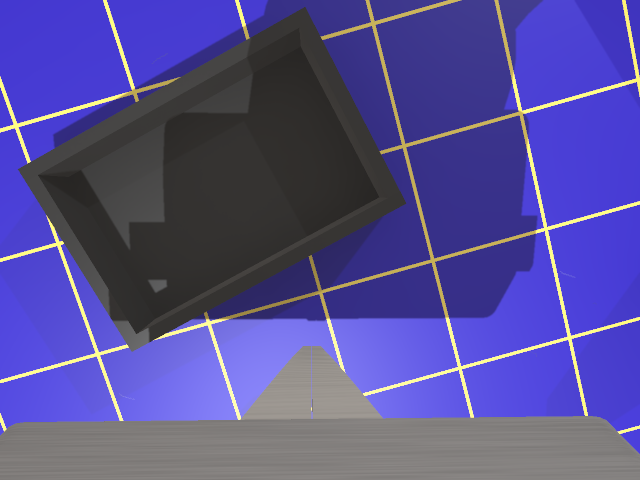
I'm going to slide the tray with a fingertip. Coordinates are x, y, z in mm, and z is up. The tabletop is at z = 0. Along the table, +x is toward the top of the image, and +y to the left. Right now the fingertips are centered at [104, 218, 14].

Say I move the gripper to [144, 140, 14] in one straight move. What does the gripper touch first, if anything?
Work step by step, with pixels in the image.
Path of the gripper's tip: [311, 351] to [566, 219]
Height above the table: 14 mm to 14 mm
Nothing is in the way.
Answer: Nothing

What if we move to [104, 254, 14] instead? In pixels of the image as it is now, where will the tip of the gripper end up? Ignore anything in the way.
[194, 352]

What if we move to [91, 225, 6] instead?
[290, 378]
